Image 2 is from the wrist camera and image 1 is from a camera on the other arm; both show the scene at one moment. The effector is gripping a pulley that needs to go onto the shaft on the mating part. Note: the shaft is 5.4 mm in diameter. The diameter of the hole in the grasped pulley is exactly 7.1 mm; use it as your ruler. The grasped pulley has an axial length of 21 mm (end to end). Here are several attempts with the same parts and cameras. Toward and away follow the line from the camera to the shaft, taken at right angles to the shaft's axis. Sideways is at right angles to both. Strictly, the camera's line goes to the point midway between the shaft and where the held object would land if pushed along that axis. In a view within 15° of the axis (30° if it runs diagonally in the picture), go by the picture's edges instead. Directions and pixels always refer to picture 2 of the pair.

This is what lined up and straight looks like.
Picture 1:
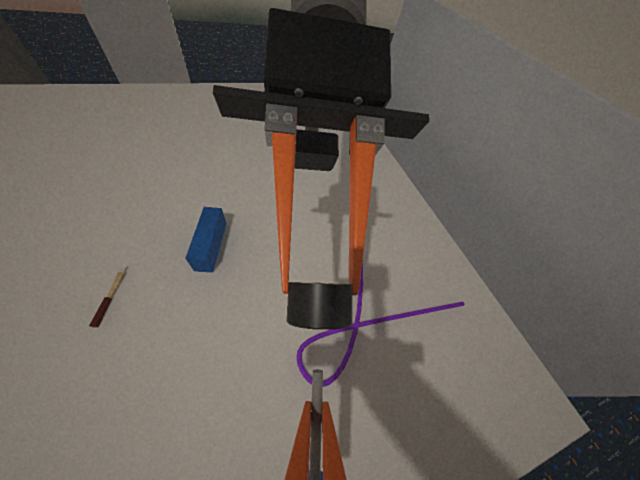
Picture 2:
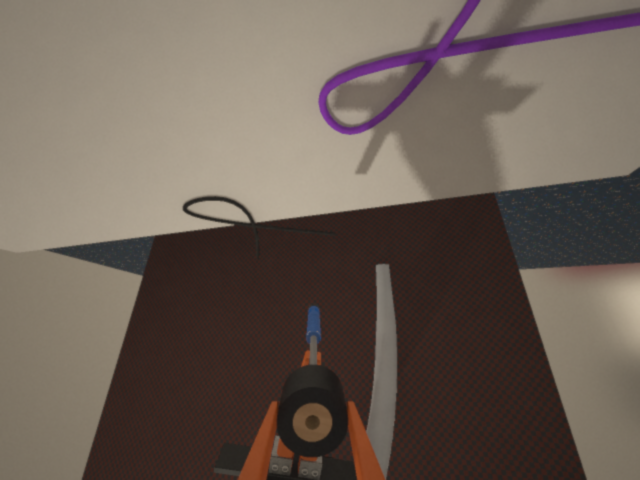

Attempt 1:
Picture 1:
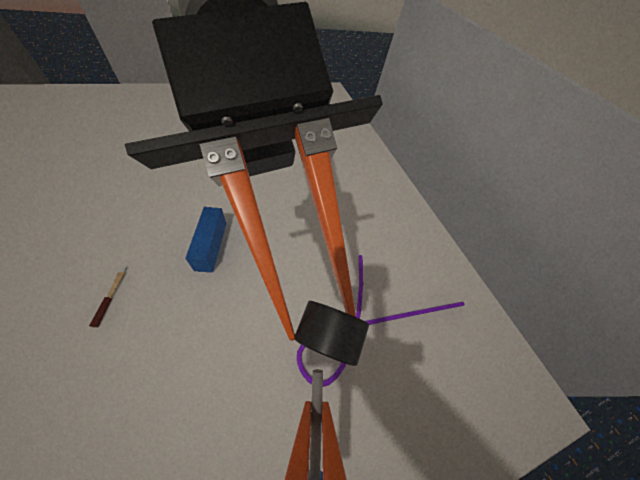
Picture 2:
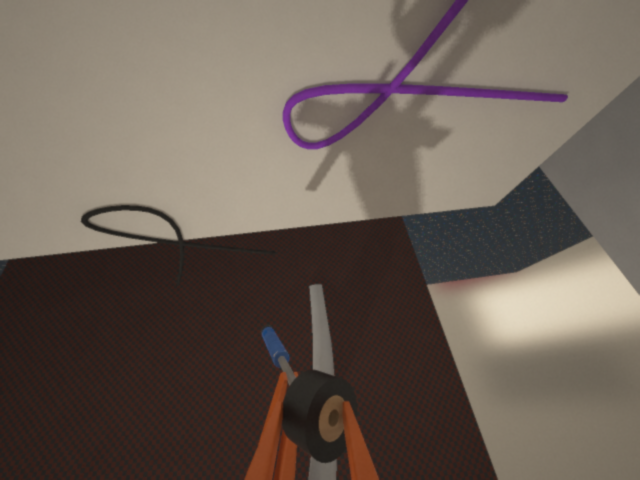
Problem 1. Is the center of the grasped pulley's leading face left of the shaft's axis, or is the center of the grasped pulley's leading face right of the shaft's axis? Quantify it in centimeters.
right, 0.12 cm

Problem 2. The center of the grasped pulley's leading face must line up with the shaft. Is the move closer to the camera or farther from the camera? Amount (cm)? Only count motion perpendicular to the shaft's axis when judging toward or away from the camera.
closer, 0.36 cm
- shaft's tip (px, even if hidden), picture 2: (297,391)
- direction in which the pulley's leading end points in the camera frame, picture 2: [-0.65, 0.19, 0.74]

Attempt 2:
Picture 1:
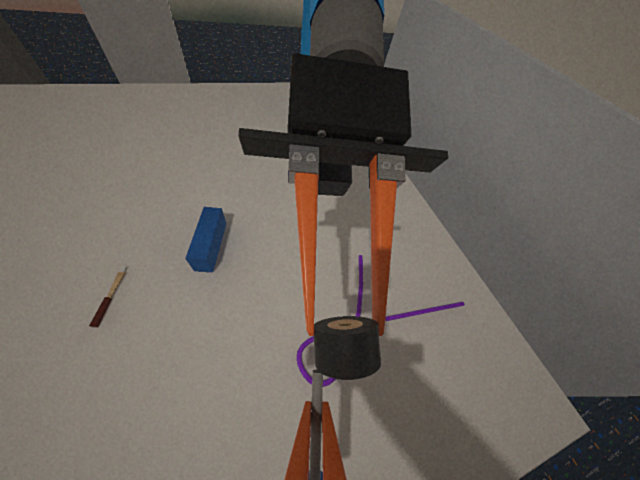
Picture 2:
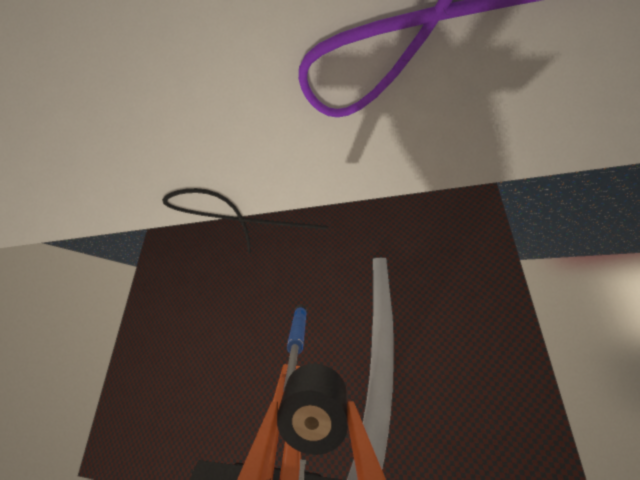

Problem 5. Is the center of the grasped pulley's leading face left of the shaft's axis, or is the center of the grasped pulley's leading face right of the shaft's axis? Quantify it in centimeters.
right, 1.59 cm

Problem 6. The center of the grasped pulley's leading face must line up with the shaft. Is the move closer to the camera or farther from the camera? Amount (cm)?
farther, 0.24 cm
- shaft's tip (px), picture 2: (288,390)
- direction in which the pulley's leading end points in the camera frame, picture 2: [0.09, -0.13, 0.99]
